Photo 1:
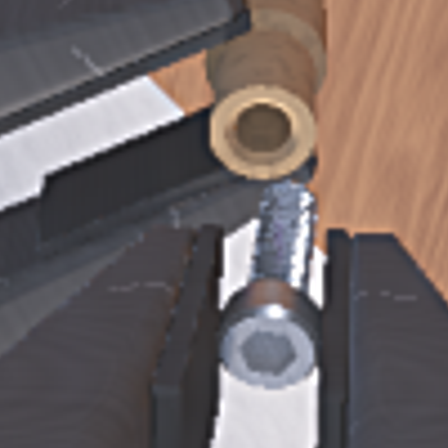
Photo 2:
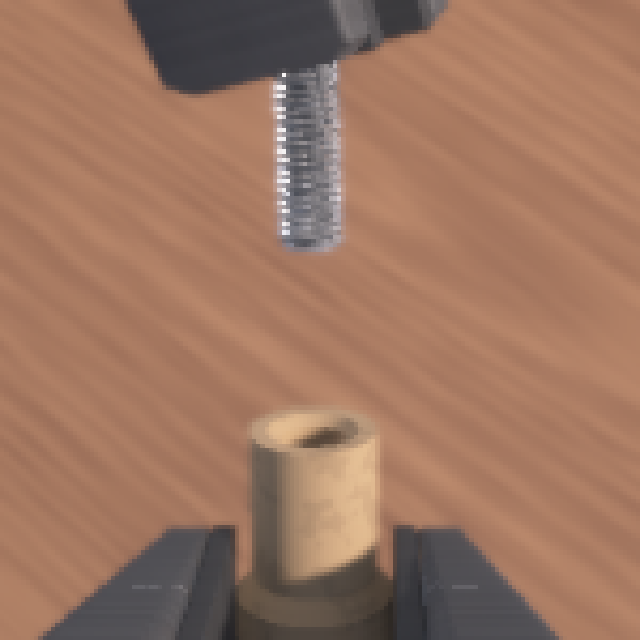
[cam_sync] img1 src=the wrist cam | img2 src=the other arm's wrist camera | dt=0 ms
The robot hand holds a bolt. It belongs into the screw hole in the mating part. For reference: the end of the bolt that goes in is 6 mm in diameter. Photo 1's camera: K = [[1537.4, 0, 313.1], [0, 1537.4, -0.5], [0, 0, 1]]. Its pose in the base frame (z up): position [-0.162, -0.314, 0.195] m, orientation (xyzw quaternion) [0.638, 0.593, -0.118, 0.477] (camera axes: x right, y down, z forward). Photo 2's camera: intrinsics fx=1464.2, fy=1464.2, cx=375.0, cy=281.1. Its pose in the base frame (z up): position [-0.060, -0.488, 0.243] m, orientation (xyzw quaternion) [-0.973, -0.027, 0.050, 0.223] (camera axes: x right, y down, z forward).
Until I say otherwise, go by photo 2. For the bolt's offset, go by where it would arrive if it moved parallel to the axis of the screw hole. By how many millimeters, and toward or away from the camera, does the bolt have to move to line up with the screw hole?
3.5 mm toward the camera.
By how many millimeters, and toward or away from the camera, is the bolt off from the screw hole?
3.5 mm away from the camera.
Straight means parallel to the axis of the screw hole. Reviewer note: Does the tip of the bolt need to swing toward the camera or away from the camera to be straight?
The tip needs to swing 4° toward the camera.
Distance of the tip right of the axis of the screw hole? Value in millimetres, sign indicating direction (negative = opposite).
0.0
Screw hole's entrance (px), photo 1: (262, 132)
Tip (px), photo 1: (289, 204)
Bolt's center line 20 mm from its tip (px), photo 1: (271, 330)
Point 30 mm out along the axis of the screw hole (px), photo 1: (255, 295)
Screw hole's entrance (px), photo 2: (313, 429)
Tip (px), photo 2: (310, 242)
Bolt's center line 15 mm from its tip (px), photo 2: (306, 79)
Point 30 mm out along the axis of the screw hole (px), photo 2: (309, 103)
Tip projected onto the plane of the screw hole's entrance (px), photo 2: (313, 415)
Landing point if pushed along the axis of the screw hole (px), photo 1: (291, 121)
